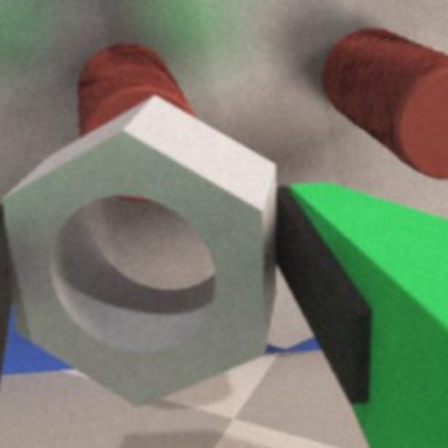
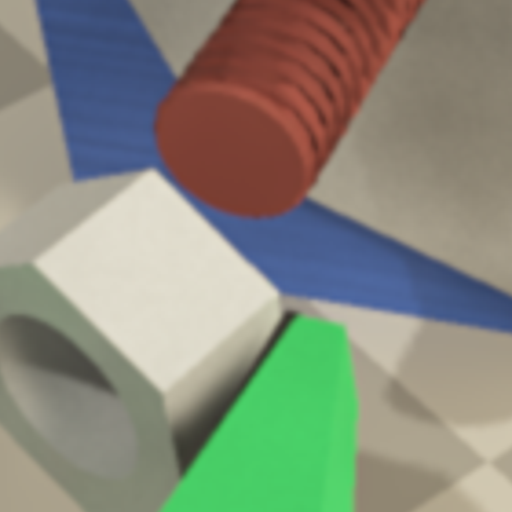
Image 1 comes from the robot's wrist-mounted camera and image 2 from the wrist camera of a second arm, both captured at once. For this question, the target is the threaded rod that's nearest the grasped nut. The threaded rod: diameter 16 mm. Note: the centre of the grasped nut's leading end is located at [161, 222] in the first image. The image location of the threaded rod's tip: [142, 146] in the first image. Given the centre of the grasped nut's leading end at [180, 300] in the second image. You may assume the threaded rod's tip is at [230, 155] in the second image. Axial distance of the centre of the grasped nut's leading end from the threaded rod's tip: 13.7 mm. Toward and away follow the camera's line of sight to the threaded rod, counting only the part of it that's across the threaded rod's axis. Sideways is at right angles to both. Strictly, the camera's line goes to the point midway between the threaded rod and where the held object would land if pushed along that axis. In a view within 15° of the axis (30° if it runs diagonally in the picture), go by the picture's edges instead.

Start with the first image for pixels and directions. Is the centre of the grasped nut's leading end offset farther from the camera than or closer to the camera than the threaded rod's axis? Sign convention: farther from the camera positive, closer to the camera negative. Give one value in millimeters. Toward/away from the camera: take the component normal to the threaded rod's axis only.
4.9
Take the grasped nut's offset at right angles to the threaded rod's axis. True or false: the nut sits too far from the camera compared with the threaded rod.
True
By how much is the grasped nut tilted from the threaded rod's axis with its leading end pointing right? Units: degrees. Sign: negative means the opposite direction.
18
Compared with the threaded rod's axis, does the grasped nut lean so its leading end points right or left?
Right
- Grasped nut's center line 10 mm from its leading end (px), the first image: [139, 259]
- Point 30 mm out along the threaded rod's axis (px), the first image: [171, 239]
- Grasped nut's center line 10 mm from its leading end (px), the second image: [96, 370]
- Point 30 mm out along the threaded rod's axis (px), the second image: [76, 390]
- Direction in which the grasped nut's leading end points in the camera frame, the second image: [0.58, -0.45, 0.68]
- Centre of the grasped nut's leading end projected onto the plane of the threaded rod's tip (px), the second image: [244, 198]
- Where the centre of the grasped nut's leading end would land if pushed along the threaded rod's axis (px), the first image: [149, 182]
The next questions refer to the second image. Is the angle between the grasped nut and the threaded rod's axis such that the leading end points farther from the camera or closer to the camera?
Closer
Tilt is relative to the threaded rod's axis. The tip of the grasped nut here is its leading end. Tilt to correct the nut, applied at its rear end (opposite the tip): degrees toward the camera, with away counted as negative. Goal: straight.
11°
